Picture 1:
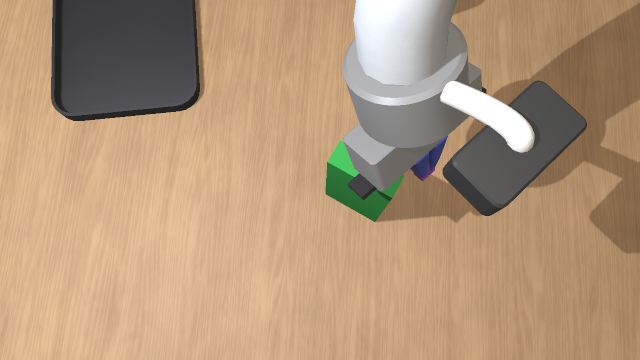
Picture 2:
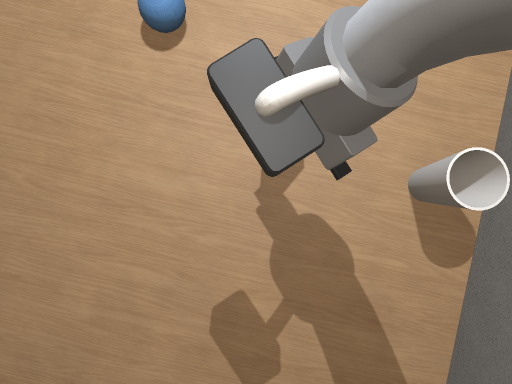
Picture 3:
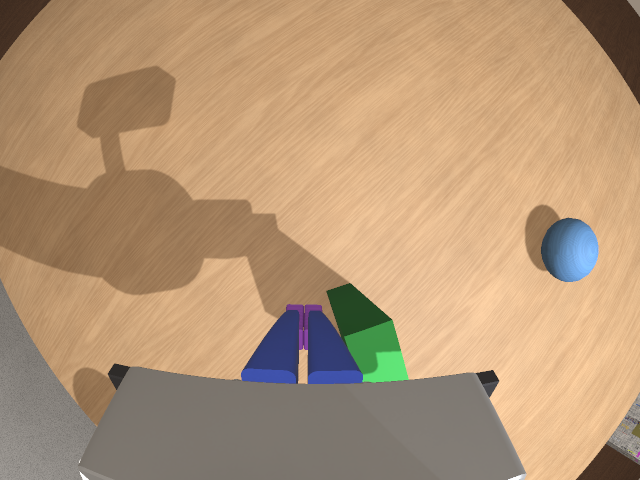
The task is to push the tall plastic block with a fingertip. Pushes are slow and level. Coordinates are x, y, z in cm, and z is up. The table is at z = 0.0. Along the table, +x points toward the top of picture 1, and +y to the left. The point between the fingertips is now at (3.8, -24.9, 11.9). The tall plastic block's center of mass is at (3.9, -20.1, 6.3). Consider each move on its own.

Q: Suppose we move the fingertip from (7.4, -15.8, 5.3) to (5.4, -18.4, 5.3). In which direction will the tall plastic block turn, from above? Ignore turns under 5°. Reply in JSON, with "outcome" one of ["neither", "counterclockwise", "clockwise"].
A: {"outcome": "neither"}

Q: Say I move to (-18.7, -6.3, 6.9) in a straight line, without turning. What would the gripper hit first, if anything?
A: The tall plastic block

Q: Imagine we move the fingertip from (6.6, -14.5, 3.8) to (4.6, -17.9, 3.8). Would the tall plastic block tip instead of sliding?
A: No.

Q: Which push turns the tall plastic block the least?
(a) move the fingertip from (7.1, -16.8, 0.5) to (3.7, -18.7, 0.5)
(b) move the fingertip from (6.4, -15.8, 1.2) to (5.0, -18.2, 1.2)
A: (b)
